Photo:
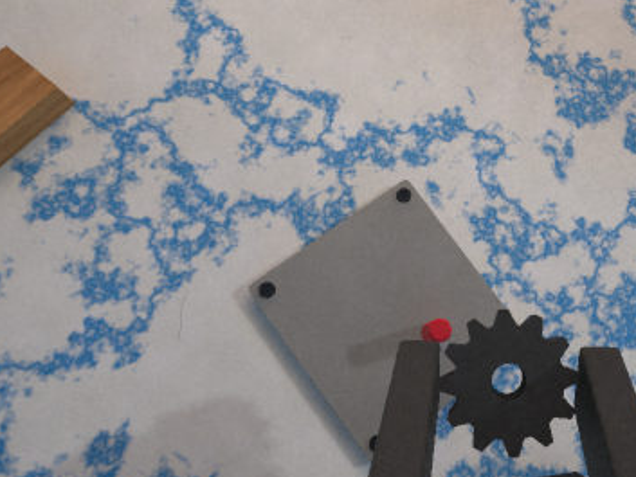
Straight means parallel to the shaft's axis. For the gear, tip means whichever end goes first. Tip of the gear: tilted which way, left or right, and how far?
10° to the right

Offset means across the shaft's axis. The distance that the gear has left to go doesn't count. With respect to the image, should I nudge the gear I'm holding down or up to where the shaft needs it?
up

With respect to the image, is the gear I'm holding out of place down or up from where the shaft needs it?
down

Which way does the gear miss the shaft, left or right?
right

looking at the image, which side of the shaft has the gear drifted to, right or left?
right

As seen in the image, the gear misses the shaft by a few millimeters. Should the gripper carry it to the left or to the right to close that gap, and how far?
To the left, 12.4 mm
